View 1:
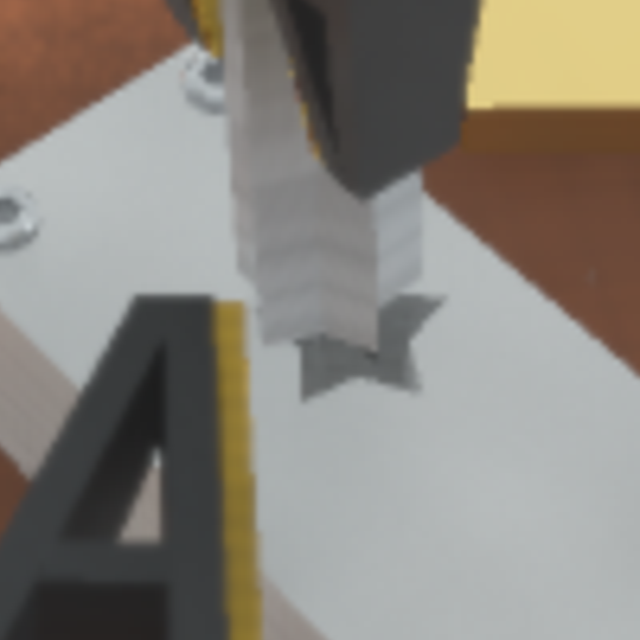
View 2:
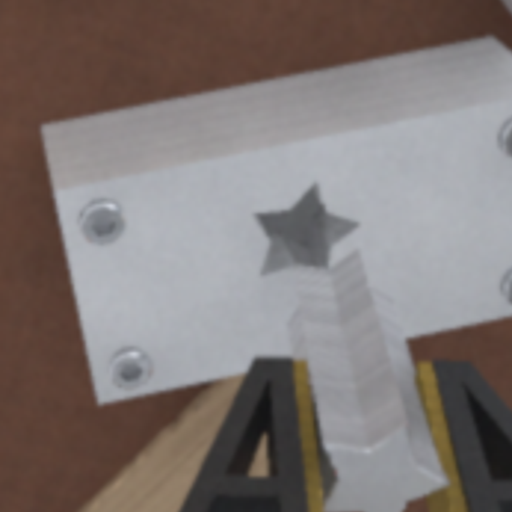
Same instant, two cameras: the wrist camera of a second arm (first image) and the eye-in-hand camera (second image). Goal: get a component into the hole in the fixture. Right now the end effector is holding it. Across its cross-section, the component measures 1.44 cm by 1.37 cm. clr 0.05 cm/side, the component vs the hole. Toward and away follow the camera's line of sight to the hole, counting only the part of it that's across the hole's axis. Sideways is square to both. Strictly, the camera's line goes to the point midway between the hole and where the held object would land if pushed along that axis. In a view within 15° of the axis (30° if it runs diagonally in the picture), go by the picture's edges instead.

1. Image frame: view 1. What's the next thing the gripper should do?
Swing the component's tail end 3.8° right and 9.7° to the near side, pivoting on its tip. Roll it 10.6° counterclockwise, as seen from its tail end. Shift the component 2.1 mm right and 4.2 mm to the far side. Then push it straight in.

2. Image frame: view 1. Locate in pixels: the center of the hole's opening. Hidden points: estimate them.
[352, 330]

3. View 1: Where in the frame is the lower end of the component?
[326, 297]

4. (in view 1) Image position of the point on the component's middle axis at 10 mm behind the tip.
[322, 200]

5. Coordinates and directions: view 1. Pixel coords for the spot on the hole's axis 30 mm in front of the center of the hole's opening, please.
[366, 84]

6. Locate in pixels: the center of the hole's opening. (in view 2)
[303, 235]

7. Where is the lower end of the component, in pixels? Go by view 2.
[335, 295]

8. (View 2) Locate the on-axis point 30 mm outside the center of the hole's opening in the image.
[367, 348]

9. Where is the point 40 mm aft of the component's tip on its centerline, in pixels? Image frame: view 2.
[374, 464]

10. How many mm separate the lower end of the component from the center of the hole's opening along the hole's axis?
9.7 mm

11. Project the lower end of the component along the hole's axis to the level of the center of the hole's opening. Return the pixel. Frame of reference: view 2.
[316, 261]

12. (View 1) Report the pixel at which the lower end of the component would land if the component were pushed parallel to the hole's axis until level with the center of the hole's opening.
[323, 370]

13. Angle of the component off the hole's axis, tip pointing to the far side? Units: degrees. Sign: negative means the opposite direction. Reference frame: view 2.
7.2

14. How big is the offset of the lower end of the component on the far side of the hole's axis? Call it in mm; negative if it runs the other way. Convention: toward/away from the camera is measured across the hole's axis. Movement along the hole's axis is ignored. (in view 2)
4.7

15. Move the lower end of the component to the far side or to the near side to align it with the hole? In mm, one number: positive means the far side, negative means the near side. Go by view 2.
-4.7
